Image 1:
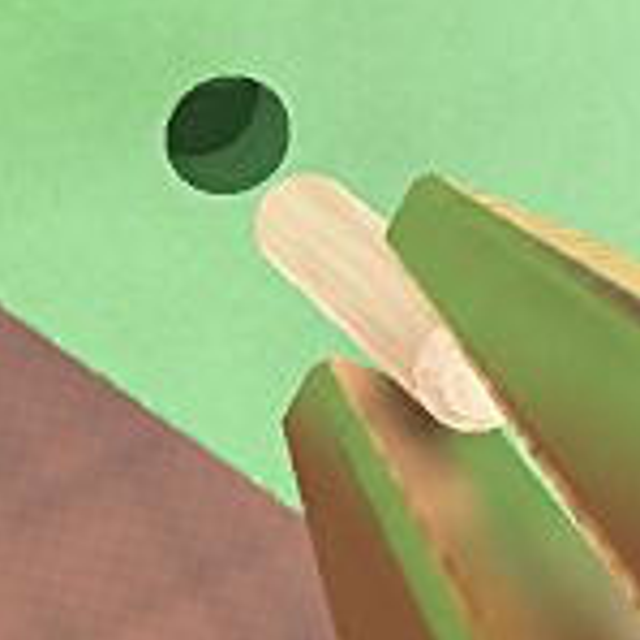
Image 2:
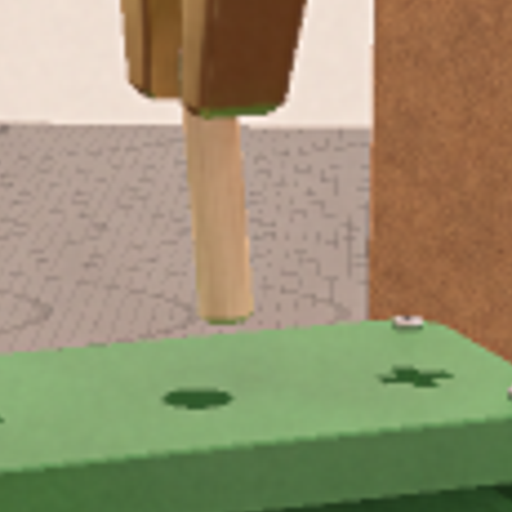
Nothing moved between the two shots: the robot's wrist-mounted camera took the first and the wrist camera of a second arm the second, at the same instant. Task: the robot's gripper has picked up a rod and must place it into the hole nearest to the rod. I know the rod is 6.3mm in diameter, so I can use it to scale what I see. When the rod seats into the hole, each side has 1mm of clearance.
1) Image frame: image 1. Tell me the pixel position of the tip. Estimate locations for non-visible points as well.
(301, 219)

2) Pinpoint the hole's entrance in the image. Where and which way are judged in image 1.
(227, 135)

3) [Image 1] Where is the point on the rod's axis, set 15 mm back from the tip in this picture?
(378, 286)

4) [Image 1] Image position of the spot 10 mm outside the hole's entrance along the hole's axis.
(269, 186)

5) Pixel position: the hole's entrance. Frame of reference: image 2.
(197, 398)

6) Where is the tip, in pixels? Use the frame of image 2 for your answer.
(227, 321)

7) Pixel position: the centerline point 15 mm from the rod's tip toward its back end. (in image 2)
(216, 190)

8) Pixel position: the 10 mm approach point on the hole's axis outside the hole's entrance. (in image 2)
(197, 314)

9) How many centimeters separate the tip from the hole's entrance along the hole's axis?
0.9 cm

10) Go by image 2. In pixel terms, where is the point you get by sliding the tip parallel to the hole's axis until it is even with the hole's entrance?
(226, 397)

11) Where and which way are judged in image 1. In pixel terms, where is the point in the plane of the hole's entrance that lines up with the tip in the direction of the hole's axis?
(261, 171)

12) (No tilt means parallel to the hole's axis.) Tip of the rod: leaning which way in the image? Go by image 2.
Right

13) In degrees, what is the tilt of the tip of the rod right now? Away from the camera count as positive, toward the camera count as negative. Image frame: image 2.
-3.2°

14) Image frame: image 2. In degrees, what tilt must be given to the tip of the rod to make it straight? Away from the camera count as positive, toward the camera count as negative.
+3.2°

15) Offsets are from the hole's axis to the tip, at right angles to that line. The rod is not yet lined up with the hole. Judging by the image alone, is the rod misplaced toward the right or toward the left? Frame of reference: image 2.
Toward the right

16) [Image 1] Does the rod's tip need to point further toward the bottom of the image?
No

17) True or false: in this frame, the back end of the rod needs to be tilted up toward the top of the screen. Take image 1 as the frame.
False

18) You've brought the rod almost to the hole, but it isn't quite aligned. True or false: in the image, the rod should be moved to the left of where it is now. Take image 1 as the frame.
True

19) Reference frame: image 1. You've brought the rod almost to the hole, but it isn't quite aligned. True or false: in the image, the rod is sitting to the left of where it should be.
False
